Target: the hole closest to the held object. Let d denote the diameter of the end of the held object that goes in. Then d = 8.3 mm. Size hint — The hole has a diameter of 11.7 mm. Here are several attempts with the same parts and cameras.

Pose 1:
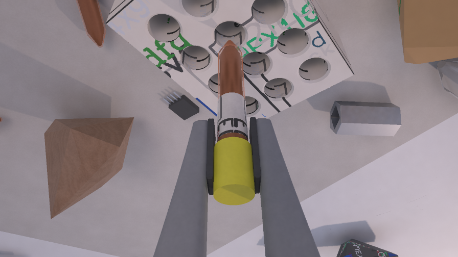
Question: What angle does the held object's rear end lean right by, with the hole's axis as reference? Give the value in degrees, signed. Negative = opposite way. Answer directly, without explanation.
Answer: 0
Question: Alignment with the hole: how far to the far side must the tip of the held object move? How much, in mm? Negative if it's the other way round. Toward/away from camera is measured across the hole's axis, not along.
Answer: 0.0
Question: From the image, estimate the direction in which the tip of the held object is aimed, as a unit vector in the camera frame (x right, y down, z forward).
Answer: [-0.02, -0.76, 0.65]

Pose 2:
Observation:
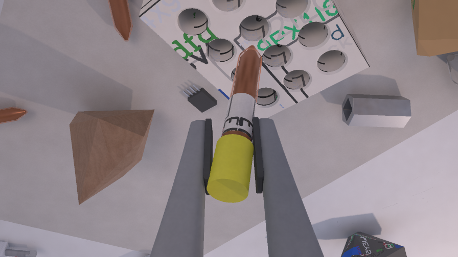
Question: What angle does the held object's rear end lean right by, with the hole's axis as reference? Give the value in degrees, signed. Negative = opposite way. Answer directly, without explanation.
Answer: -9
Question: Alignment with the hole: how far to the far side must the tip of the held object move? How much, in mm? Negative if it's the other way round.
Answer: 1.2
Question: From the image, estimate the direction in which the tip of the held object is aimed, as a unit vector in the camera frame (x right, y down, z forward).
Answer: [0.14, -0.71, 0.68]

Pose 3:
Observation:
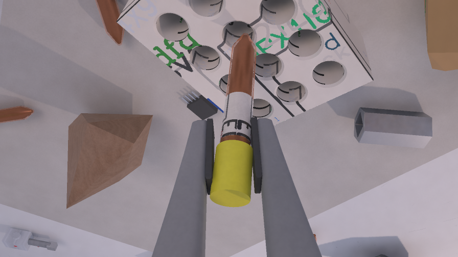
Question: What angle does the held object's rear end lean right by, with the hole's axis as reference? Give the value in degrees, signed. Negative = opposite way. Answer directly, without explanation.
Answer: 1
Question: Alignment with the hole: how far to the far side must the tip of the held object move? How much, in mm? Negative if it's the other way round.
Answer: 1.7
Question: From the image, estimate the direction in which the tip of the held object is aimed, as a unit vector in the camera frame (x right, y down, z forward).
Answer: [0.09, -0.81, 0.59]

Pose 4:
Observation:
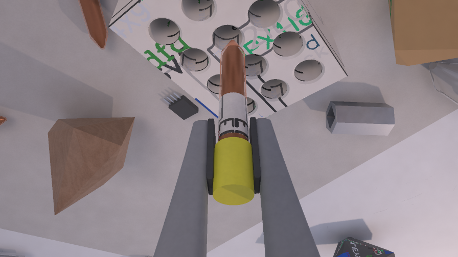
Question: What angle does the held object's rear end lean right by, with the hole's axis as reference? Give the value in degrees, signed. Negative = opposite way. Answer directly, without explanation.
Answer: -1
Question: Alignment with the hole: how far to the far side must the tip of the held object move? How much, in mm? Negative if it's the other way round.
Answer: 3.9
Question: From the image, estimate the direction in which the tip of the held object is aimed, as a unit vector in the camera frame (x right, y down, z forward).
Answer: [0.00, -0.76, 0.65]

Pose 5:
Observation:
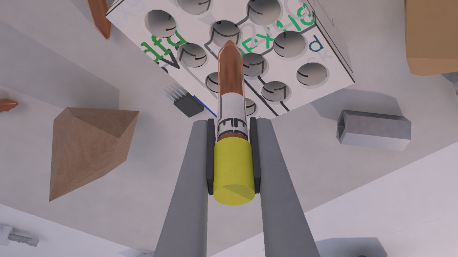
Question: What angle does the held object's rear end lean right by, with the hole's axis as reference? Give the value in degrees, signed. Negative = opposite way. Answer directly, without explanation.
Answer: 7
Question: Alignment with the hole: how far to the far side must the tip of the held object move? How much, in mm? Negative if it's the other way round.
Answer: -0.2
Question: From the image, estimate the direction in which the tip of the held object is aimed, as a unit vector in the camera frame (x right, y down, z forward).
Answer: [-0.02, -0.76, 0.65]

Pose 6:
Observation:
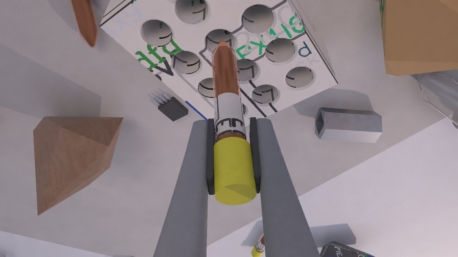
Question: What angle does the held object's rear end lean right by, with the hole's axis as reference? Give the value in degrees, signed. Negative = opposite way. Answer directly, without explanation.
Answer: 3
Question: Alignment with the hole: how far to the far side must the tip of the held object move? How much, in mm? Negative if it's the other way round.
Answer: 4.4
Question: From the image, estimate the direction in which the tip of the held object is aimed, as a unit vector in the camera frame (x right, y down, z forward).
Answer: [-0.06, -0.75, 0.65]

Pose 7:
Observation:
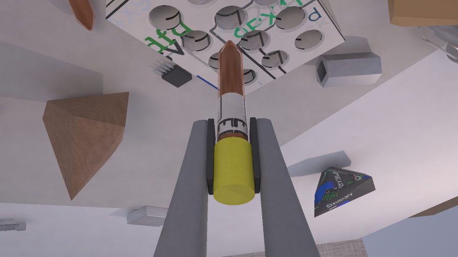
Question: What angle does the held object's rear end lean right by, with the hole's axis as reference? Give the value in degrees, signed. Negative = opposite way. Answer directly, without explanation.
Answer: -6
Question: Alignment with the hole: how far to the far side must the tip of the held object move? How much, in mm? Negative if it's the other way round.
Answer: -0.4
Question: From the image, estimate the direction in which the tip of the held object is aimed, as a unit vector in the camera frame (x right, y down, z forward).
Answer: [-0.02, -0.76, 0.65]

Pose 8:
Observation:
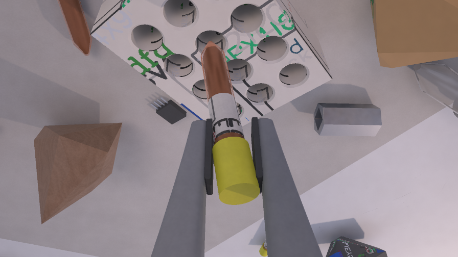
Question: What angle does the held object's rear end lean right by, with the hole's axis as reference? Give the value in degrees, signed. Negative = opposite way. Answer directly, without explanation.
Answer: 6
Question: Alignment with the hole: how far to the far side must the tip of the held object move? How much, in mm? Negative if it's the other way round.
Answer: 4.9
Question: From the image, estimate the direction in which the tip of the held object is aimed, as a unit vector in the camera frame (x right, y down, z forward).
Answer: [-0.15, -0.75, 0.65]
